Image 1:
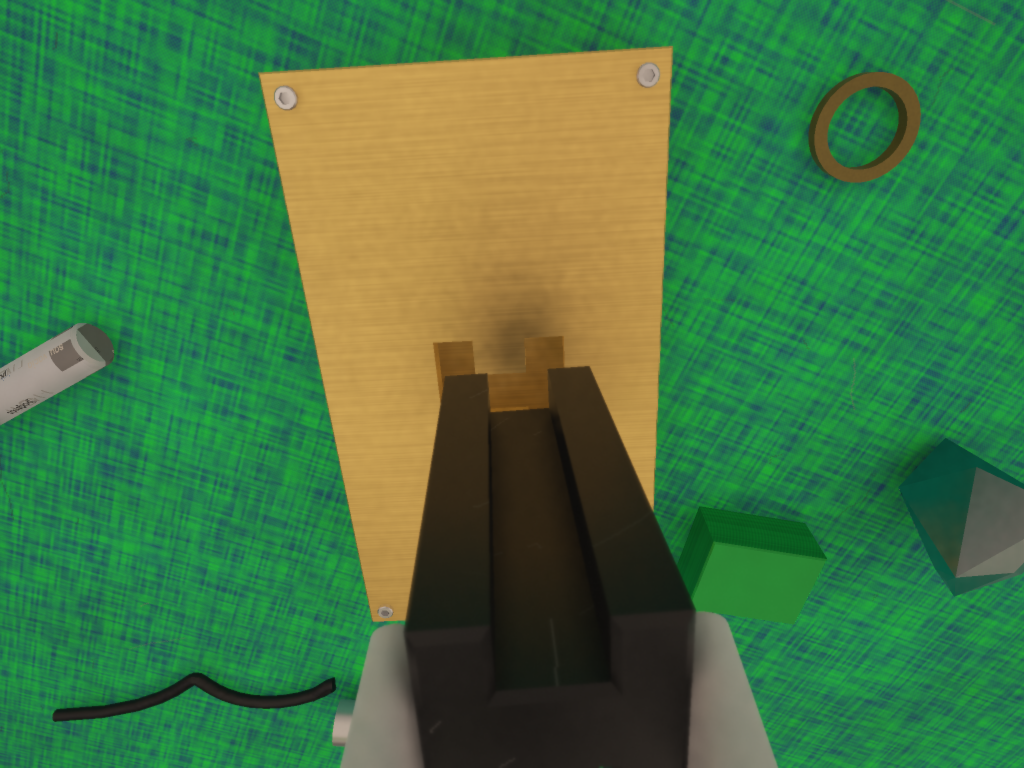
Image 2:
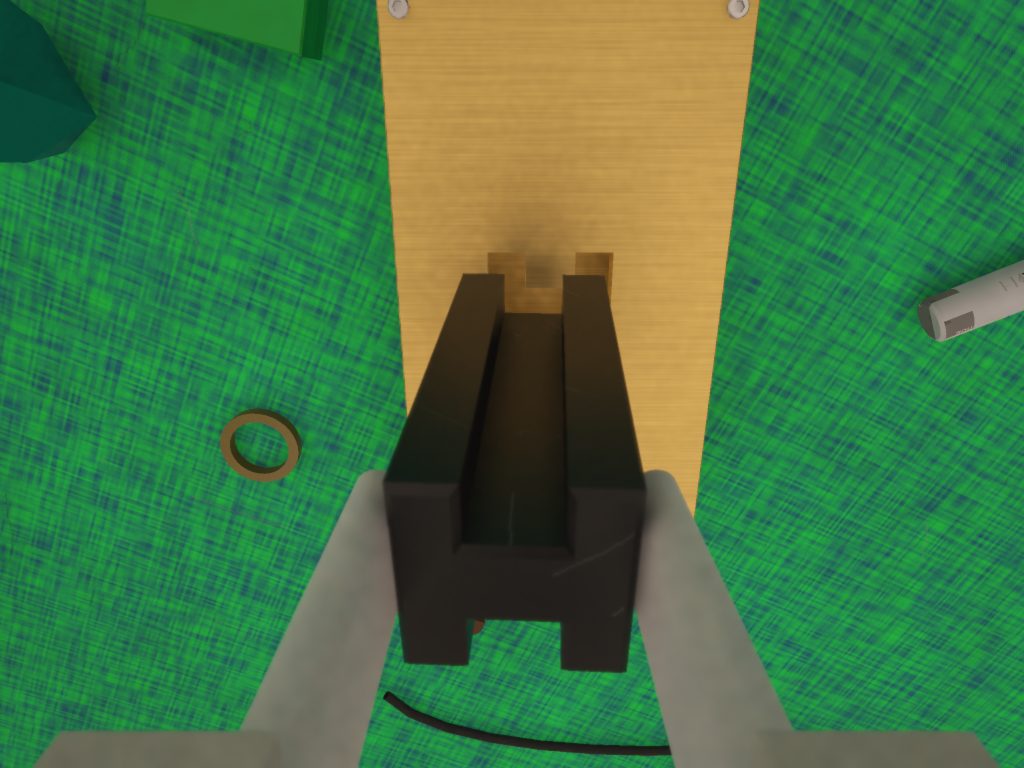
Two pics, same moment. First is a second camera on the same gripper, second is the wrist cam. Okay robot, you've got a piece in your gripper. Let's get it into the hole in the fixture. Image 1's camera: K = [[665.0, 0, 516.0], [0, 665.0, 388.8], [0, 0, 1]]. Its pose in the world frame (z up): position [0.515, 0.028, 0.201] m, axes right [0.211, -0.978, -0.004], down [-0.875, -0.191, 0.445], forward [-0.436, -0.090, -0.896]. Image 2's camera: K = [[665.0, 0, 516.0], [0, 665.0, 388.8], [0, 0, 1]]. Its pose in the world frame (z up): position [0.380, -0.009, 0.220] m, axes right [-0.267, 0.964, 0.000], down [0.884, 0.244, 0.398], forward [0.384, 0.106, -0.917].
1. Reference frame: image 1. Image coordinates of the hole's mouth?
x=502, y=397
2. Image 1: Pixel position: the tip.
x=521, y=434
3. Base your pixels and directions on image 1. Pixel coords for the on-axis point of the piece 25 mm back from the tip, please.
x=527, y=484
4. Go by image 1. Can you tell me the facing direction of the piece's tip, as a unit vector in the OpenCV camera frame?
[-0.04, -0.37, 0.93]
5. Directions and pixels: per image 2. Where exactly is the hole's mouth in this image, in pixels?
x=549, y=313
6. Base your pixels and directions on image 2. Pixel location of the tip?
x=532, y=337
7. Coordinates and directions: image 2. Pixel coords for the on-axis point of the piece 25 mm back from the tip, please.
x=529, y=381
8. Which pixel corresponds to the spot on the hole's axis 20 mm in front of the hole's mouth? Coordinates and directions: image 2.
x=552, y=335
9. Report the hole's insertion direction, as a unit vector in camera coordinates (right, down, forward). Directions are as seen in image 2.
[0.00, -0.40, 0.92]
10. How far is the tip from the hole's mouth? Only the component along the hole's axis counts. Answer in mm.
20.8 mm
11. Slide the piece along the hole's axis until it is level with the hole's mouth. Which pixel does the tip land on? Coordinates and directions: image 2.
x=531, y=313
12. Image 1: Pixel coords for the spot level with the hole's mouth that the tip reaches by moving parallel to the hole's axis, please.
x=521, y=396
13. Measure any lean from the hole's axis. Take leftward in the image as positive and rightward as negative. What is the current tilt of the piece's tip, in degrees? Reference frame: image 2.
-4°
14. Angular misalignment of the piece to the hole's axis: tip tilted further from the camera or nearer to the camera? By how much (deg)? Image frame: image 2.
nearer, 4 deg
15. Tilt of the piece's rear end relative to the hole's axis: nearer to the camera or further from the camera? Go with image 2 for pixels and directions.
further
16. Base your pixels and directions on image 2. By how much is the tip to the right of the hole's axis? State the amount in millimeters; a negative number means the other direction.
-5.1
